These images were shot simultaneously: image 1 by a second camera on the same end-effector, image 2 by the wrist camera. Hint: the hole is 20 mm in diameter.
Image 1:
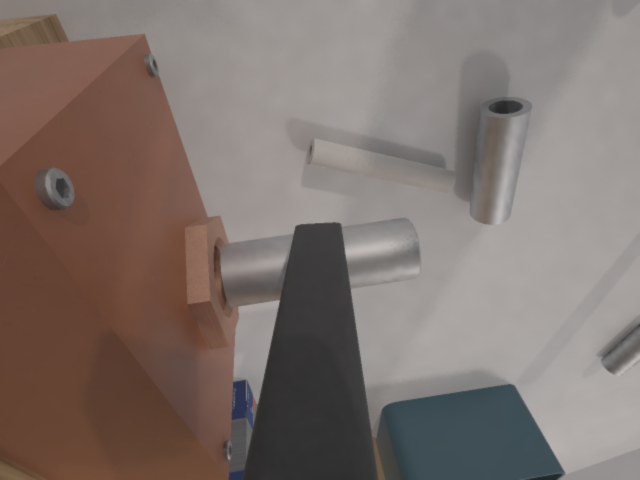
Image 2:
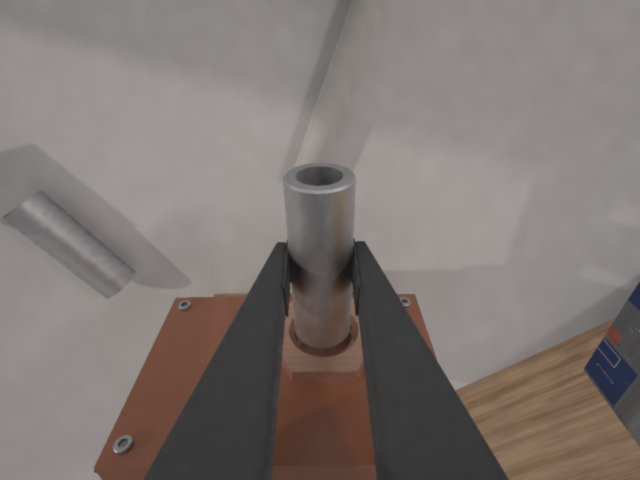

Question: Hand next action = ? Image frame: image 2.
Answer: It's lined up and straight, so guide it straight in.
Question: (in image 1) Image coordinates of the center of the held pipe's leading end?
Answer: x=228, y=275
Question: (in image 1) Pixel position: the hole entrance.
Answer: x=224, y=277
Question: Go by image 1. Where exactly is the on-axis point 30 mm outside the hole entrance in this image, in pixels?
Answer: x=325, y=262
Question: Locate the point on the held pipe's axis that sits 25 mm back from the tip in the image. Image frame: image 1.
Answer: x=313, y=262
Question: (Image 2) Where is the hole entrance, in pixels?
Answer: x=323, y=328
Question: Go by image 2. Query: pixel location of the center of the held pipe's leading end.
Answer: x=322, y=325
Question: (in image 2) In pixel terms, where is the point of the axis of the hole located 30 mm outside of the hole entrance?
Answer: x=322, y=258
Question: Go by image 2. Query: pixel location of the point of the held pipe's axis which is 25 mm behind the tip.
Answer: x=321, y=267
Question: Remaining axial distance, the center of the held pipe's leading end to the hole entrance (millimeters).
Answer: 1 mm
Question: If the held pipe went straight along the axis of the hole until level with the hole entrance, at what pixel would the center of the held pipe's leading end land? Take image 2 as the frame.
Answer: x=322, y=328
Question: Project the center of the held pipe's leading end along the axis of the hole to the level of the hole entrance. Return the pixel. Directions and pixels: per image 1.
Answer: x=224, y=276
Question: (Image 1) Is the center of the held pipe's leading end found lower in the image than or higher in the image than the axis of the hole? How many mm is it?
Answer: 0 mm
